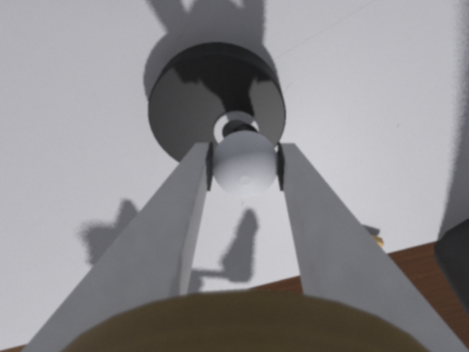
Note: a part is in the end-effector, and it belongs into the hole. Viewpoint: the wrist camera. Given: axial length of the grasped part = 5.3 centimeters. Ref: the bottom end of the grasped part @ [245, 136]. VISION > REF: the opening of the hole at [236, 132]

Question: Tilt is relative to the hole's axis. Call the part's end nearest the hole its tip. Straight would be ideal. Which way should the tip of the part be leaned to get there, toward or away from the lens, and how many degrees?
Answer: Toward the lens, 10°
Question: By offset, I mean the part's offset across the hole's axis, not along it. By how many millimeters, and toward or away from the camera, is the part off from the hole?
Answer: 3.2 mm toward the camera.
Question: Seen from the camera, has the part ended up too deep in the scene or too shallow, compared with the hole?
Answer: Too shallow
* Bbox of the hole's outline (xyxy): [221, 119, 250, 144]
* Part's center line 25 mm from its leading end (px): [245, 154]
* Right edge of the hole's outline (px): [250, 132]
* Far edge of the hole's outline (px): [236, 144]
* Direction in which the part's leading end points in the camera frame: [0.00, -0.39, 0.92]
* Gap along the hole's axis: 9.9 mm
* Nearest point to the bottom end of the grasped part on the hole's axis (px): [236, 141]
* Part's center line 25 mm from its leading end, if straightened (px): [245, 161]
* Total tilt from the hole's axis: 10 degrees
